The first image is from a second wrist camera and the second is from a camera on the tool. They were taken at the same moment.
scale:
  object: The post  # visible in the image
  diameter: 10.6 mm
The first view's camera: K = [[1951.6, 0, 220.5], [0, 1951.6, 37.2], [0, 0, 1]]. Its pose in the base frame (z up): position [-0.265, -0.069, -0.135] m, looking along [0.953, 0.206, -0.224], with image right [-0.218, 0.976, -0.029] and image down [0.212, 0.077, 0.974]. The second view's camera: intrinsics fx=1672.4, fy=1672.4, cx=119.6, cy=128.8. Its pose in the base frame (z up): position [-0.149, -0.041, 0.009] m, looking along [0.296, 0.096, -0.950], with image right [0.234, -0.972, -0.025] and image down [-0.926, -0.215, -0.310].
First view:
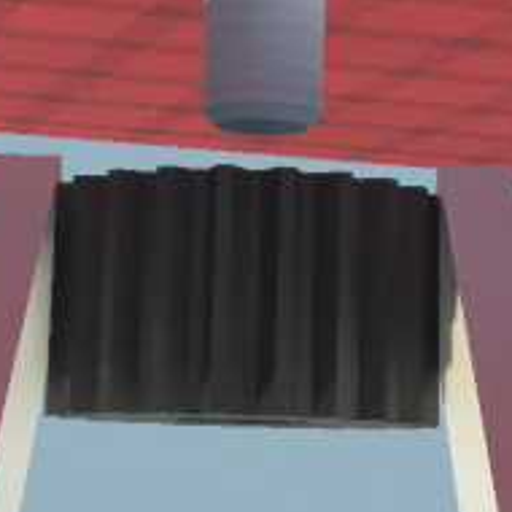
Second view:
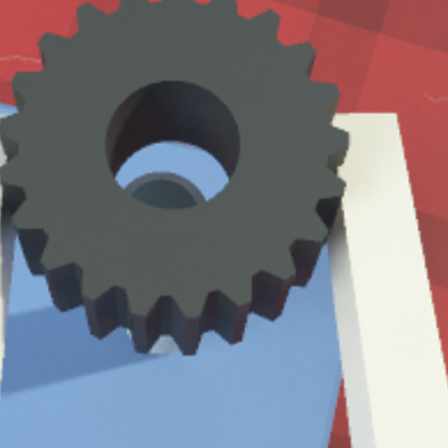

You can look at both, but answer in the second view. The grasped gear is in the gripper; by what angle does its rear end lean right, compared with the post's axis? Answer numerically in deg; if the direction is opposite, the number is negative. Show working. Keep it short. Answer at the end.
Leading end at (171, 199)
10 mm back along its center line: (172, 171)
If it were straight, that would be at (172, 171)
The difference has a component of 0.0 px left
At about 10.09 px/mm, that's 0.0 / 10.09 = 0.0 mm
Its rear end leans asin(0.0 / 10) = 0° that way
=> 0
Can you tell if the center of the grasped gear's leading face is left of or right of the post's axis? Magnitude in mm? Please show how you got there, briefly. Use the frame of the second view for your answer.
Leading end at (171, 199), post at (161, 215)
Gap along the axis ≈ 6.0 mm
Pushed straight on, it lands at (171, 214)
Its miss has a component of 10.2 px right
Scale that way ≈ 9.24 px/mm
Offset = 10.2 / 9.24 = 1.1 mm
=> right, 1.1 mm
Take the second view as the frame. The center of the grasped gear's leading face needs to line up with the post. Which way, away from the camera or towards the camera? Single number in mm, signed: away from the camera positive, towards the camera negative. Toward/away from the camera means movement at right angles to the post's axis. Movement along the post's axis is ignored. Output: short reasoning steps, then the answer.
The second view: leading end at (171, 199), post at (161, 215)
The first view: leading end at (246, 195), post at (261, 127)
Let g be the gap along the axis, d the offset away from the second view's camera, and s the offset to the right in the second view
s ≈ 1.1 mm
In the second view it looks 1.7 mm out along the axis: 0.26 g + 0.97 d - 0.01 s = 1.7
In the first view it looks 5.9 mm out along the axis: 0.98 g + 0.18 d = 5.9
Solving: g = 6.0 mm, d = 0.2 mm
=> -0.2
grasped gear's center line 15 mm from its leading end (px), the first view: (242, 371)
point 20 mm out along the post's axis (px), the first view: (255, 359)
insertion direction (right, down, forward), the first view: [0.03, -0.97, 0.22]
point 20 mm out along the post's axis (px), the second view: (160, 161)
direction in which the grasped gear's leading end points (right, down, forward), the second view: [0.03, 0.31, 0.95]
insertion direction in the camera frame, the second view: [0.03, 0.31, 0.95]
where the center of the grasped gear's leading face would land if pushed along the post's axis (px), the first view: (248, 127)
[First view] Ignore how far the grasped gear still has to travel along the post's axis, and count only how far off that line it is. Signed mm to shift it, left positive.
-1.1 mm
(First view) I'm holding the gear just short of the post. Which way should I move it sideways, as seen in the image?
Right.
